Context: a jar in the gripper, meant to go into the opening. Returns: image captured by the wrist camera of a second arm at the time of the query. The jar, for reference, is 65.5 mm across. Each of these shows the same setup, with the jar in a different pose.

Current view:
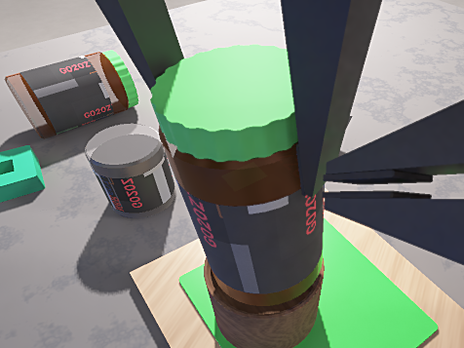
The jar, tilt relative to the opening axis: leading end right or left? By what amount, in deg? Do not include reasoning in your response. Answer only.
Right, 5 degrees
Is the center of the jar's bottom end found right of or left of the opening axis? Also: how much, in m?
Right, 0.002 m
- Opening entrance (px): (264,263)
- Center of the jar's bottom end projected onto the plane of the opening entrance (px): (268,267)
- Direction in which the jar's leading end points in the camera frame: [0.04, 0.64, 0.77]

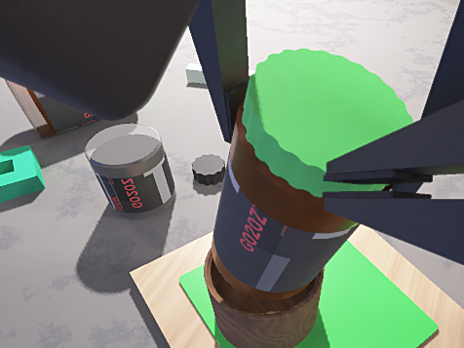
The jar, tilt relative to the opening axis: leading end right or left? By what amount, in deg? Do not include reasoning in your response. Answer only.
Left, 14 degrees
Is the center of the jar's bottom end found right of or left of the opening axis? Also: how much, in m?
Right, 0.002 m
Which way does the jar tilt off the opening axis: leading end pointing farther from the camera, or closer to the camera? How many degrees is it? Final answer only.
Farther, 11 degrees
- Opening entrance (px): (264,263)
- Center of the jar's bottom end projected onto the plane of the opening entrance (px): (267,260)
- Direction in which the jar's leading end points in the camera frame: [-0.29, 0.48, 0.83]

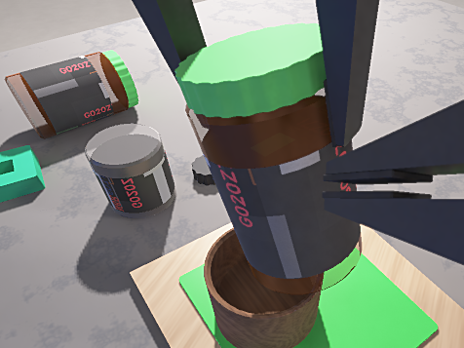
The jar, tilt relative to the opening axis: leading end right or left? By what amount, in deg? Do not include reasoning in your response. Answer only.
Right, 13 degrees
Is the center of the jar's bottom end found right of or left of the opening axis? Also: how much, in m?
Right, 0.024 m
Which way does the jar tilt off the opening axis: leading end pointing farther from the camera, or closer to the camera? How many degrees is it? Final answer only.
Closer, 8 degrees
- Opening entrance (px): (264,263)
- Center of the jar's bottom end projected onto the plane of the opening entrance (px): (303,269)
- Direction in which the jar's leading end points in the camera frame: [0.19, 0.73, 0.66]

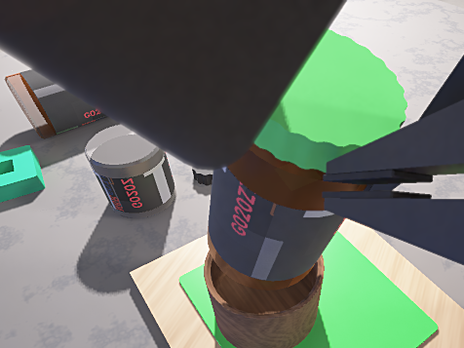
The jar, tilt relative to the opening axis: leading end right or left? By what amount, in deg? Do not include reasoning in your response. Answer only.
Left, 12 degrees
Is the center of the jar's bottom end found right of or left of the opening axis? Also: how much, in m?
0.000 m
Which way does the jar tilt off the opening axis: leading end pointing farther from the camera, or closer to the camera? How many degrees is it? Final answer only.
Farther, 10 degrees
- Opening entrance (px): (264,263)
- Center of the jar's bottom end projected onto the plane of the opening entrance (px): (265,258)
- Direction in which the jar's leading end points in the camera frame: [-0.25, 0.51, 0.82]

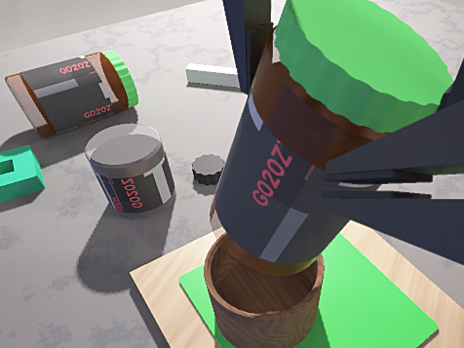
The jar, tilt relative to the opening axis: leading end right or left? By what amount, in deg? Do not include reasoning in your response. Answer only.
Left, 20 degrees
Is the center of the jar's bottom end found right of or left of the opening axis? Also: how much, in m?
Right, 0.003 m
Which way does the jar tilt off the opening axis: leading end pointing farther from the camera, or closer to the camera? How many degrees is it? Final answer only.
Farther, 7 degrees
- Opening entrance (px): (264,263)
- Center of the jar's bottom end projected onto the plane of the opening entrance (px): (269,259)
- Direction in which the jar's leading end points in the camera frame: [-0.38, 0.53, 0.76]
